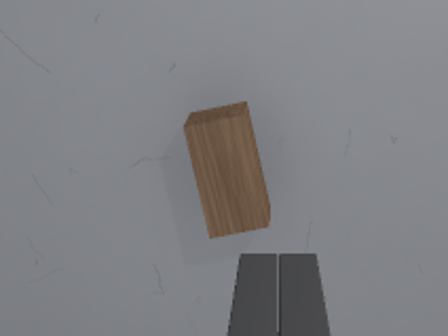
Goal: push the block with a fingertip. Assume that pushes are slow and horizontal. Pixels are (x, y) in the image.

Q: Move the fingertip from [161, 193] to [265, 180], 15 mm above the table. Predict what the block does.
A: It slides, and turns counterclockwise by about 55° (seen from above).
